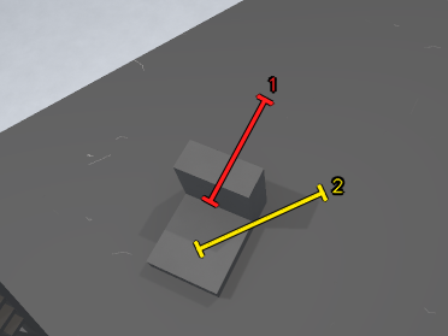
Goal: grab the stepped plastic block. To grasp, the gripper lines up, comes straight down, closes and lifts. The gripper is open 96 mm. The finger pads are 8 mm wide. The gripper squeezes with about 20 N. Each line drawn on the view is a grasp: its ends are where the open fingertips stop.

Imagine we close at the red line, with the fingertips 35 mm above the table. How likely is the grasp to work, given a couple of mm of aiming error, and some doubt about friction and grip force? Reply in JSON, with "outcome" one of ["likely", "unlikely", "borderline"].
{"outcome": "likely"}
